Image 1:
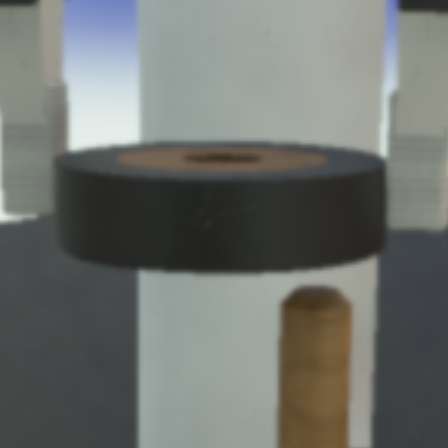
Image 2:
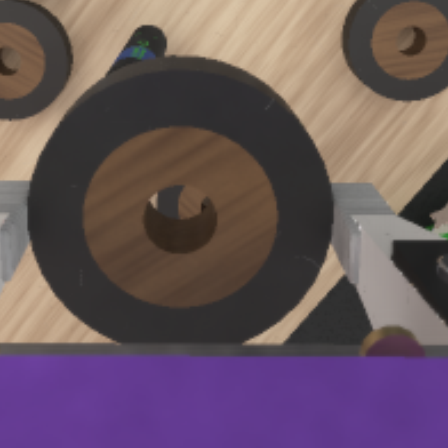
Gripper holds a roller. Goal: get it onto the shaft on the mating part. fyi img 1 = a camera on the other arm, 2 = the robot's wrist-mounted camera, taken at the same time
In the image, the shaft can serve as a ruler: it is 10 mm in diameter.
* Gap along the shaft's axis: 4 mm
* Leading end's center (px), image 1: (221, 246)
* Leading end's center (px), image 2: (180, 188)
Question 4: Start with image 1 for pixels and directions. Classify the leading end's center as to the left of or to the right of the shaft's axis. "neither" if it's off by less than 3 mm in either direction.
Left
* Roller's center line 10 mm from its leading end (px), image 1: (221, 174)
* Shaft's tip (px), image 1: (316, 289)
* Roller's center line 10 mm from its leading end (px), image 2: (180, 213)
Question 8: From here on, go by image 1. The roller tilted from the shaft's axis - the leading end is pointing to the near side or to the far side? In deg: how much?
Near side, 1 degree
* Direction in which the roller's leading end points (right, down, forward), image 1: [-0.01, 0.97, 0.25]
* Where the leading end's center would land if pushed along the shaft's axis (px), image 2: (180, 179)
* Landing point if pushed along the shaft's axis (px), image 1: (220, 278)
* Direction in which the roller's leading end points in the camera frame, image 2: [0.00, -0.22, 0.98]
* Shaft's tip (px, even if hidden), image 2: (99, 156)
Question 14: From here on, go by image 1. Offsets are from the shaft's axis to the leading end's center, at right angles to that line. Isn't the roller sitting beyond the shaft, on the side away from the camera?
Yes
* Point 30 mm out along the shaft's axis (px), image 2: (67, 230)
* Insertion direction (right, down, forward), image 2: [0.02, -0.20, 0.98]
